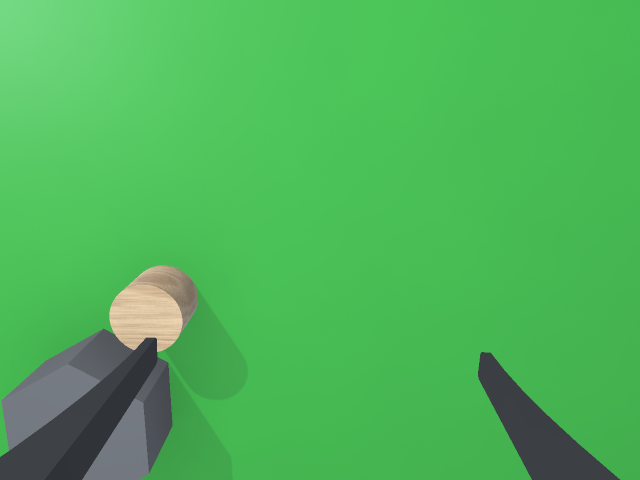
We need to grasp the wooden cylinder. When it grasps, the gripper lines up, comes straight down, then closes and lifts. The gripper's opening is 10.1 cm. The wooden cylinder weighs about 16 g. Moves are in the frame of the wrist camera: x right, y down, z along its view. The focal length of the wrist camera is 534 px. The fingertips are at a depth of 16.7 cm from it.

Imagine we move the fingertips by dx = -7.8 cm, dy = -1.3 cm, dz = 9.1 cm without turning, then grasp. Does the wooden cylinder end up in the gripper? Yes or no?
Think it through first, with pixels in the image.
Open fingertips: [53, 283] and [262, 292]
Their height above the table: 1.2 cm
Way in: clear.
The fingers overlap it by 1.8 cm from their tips.
Width at the pads: 3.2 cm
Once gripped, the pads press on it about 15° from head-on.
Weight: about 16 g
Center of mass: [156, 307], 0.9 cm horizontally from the middle of where it's gripped
The pads can hold that.
Answer: Yes

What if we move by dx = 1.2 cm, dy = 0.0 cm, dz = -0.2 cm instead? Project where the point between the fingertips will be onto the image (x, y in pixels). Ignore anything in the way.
[357, 356]

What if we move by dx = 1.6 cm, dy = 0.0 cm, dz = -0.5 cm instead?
[369, 358]
